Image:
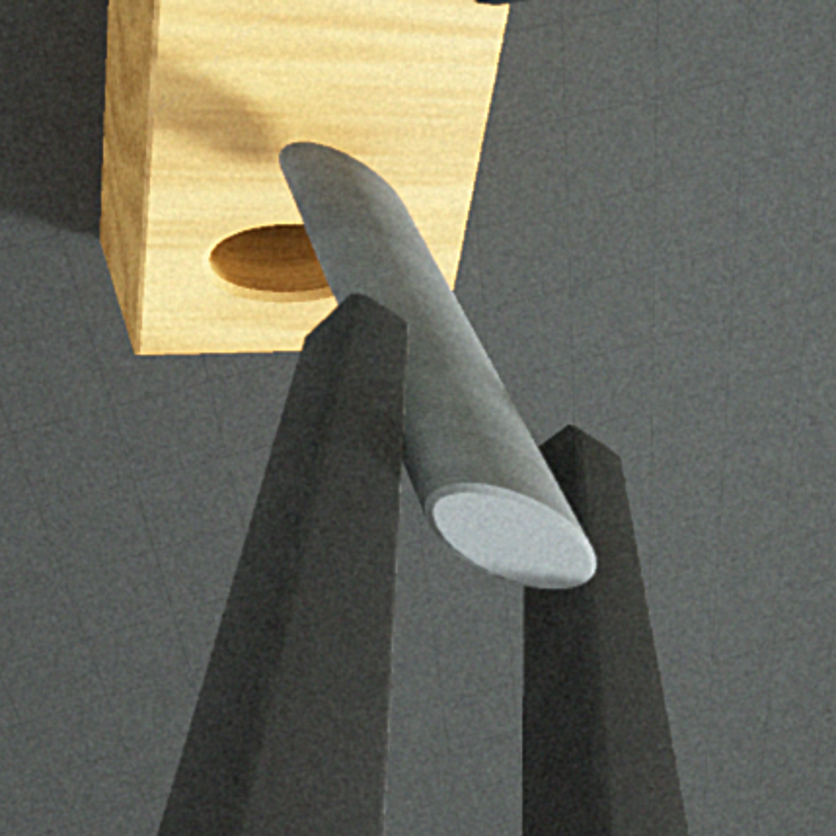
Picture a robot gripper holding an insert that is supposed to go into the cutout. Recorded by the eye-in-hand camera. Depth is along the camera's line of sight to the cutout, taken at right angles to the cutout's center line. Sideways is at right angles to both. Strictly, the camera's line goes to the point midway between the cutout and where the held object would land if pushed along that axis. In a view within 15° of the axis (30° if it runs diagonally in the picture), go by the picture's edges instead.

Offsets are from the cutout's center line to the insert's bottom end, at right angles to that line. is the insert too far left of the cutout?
no

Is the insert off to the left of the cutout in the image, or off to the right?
It's off to the right.

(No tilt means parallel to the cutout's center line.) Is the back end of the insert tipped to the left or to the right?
left

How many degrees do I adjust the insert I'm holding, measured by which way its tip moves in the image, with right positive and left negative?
-3°

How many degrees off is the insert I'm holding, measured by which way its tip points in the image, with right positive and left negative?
3°

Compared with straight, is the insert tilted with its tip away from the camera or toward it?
It's tilted with its tip away from the camera.

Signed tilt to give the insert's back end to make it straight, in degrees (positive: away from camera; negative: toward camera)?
+2°

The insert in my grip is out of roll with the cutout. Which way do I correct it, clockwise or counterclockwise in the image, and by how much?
Counterclockwise, by 31°.

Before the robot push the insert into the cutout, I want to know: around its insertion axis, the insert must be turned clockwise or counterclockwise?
Counterclockwise

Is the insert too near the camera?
Yes

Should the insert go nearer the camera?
No

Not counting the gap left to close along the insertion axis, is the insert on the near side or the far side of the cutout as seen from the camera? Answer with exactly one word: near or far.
near
